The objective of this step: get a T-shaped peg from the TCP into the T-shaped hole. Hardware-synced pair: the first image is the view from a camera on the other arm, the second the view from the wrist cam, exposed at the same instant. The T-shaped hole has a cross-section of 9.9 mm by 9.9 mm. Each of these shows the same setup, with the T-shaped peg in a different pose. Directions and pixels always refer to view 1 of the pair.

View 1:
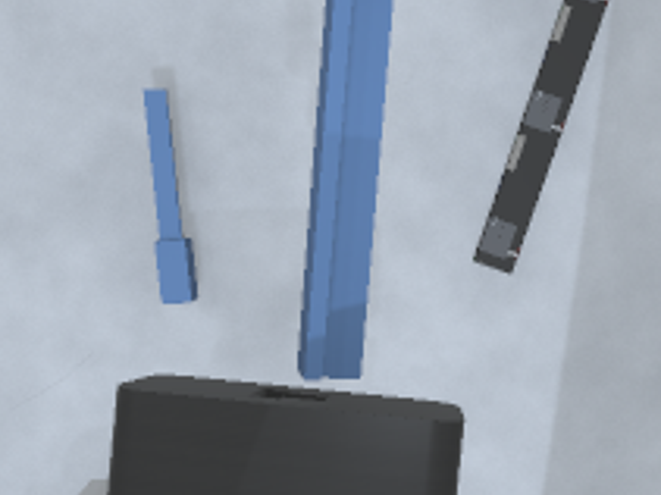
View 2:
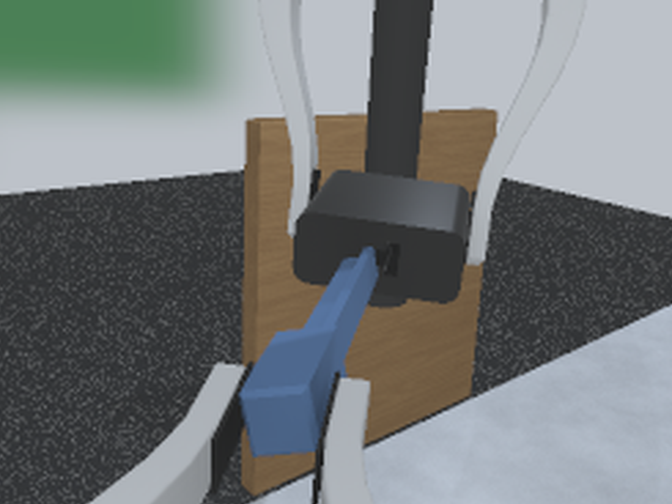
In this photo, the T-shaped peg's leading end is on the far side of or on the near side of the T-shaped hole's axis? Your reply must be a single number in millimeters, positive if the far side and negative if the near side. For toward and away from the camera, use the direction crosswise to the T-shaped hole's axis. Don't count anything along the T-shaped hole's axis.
0.1
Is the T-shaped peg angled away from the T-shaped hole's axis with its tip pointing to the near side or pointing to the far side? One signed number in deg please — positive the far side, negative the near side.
5.2
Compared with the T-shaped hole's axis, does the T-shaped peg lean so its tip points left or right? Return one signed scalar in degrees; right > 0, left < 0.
1.0
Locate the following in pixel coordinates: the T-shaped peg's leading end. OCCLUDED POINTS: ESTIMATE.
[329, 375]
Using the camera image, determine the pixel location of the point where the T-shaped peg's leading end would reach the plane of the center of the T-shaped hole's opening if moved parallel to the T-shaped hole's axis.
[327, 398]
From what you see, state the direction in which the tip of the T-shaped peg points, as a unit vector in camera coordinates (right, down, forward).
[-0.09, 0.99, 0.11]
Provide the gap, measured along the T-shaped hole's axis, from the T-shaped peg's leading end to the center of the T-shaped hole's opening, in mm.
3.3

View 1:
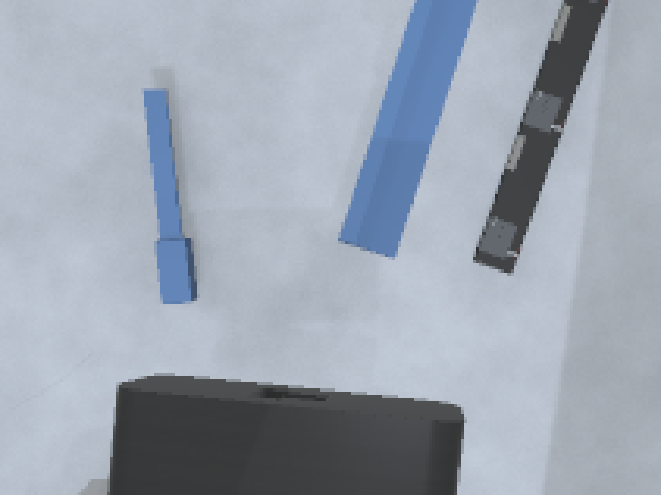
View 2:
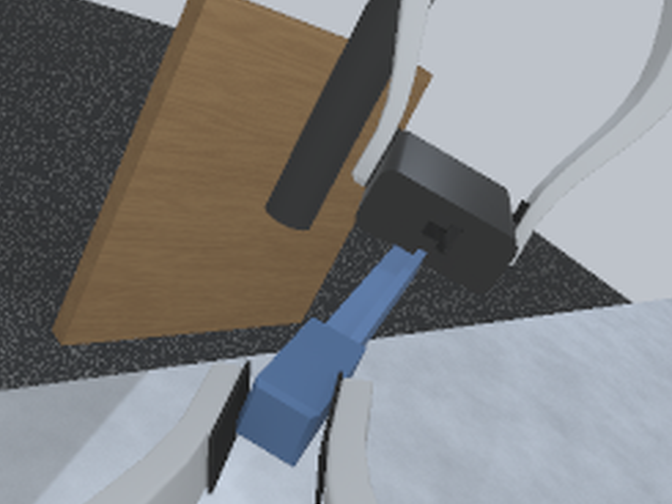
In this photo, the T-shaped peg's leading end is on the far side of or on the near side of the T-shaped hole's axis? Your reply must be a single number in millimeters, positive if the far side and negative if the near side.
1.0
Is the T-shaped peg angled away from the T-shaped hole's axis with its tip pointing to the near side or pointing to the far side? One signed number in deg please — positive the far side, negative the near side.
1.3
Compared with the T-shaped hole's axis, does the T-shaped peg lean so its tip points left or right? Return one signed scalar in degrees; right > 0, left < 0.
-12.1
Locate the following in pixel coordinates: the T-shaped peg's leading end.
[366, 249]
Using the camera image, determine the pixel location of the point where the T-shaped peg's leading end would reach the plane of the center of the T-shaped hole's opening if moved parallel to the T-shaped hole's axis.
[351, 399]
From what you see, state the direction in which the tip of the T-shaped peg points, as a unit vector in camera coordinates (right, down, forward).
[-0.31, 0.95, 0.02]
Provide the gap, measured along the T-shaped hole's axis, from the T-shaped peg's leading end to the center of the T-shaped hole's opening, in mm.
22.5

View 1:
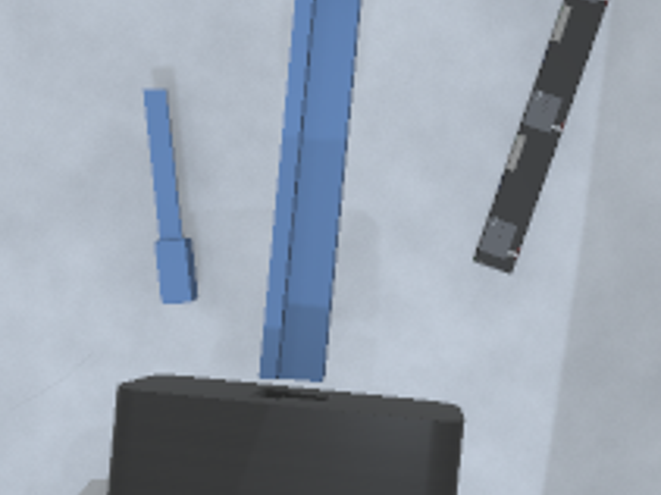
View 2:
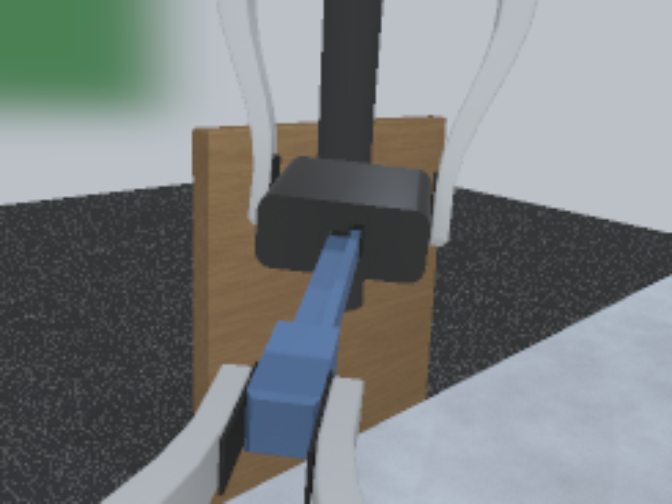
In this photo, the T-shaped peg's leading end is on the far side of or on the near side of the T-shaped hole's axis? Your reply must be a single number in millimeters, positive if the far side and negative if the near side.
0.0
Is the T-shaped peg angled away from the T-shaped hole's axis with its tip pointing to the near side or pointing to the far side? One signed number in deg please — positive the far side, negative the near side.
0.0
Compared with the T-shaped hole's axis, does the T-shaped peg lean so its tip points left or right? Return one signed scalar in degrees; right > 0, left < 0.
0.0
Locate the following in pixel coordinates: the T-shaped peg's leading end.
[293, 378]
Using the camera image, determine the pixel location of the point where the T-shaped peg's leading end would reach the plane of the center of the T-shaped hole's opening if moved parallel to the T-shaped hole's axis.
[292, 395]
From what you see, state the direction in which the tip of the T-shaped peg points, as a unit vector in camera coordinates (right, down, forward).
[-0.10, 0.99, 0.02]
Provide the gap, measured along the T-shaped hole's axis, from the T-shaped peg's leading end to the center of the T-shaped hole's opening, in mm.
2.5

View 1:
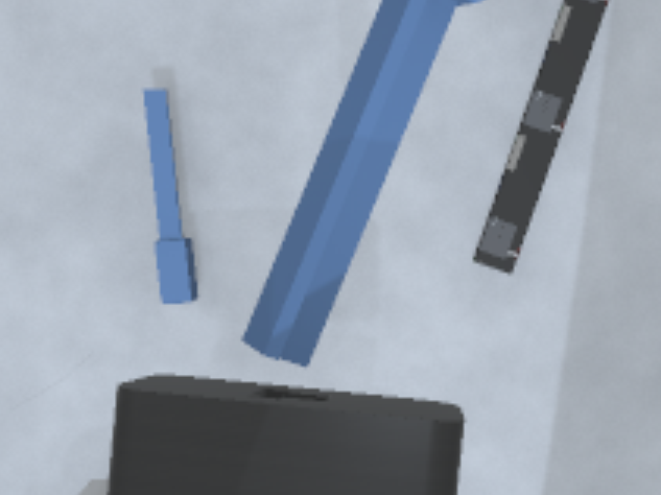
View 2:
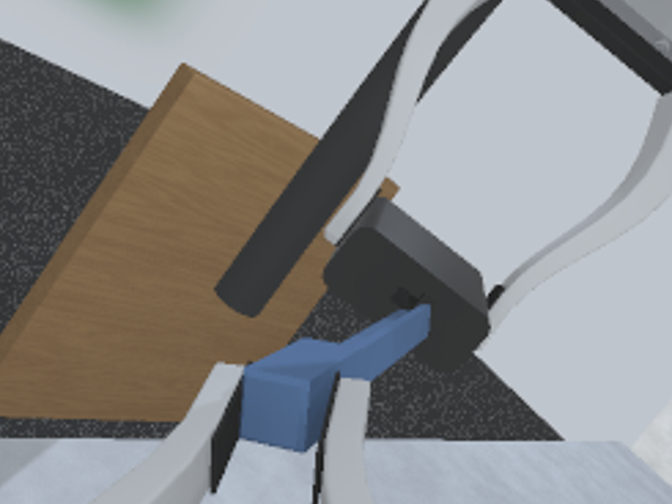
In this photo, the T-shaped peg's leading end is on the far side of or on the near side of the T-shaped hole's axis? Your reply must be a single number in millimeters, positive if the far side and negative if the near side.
1.1
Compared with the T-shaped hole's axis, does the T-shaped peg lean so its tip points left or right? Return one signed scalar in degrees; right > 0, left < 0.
-16.7
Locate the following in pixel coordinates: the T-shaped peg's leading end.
[277, 356]
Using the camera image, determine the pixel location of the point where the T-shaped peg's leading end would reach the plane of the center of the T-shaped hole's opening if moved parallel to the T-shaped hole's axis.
[274, 393]
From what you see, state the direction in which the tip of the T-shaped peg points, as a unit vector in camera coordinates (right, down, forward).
[-0.38, 0.92, 0.00]
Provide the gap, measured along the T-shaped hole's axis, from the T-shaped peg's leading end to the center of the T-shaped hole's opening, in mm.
5.5

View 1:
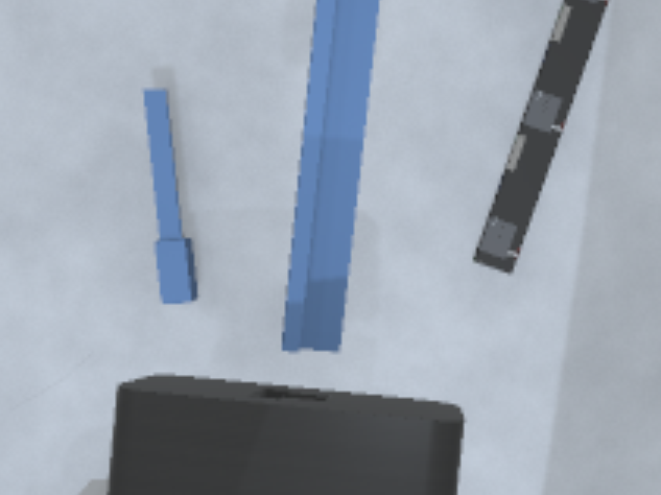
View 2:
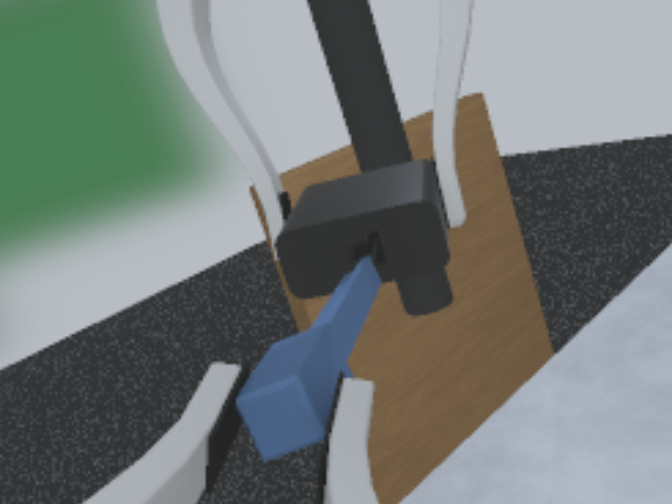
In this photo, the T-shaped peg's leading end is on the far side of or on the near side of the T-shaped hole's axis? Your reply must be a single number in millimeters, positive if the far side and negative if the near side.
4.0
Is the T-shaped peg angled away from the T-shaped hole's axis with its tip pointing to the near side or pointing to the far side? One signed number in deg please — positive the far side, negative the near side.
8.9
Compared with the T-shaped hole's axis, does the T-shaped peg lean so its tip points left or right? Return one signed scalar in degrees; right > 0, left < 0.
-0.5
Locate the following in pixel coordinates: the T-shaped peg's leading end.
[310, 347]
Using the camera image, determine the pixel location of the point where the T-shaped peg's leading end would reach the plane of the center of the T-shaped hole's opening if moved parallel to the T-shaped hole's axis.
[306, 393]
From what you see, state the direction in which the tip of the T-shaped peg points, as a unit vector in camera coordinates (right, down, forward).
[-0.13, 0.98, 0.17]
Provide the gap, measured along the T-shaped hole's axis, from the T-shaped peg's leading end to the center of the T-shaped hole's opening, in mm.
7.1

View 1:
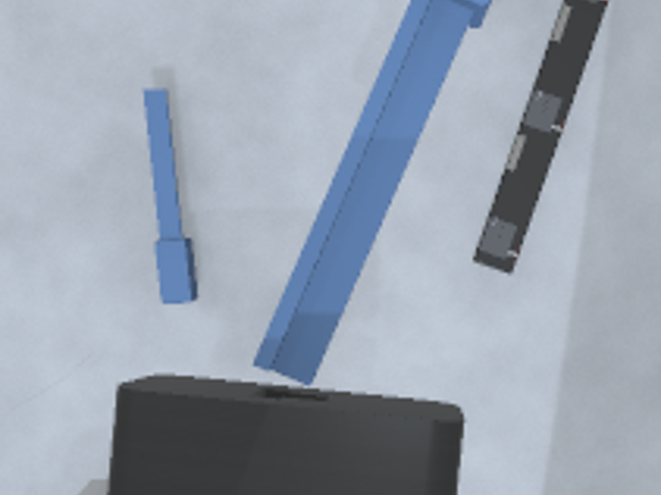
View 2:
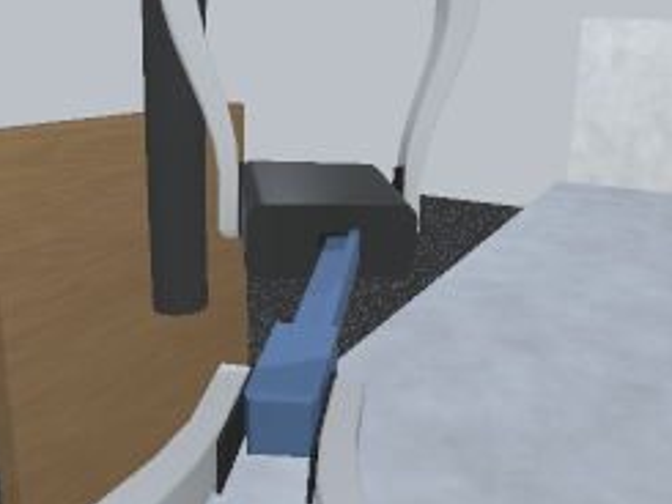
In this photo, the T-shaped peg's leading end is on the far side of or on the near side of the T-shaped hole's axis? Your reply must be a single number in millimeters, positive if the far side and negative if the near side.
-0.6
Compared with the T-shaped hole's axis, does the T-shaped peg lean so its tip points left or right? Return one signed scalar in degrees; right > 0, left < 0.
-17.8
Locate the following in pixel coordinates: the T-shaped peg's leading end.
[283, 373]
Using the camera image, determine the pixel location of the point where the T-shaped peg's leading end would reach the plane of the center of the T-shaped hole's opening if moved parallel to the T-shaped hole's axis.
[281, 395]
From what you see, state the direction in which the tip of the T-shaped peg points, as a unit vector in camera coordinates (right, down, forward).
[-0.40, 0.92, 0.02]
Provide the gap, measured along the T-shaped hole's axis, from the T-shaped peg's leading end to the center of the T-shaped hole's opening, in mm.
3.1
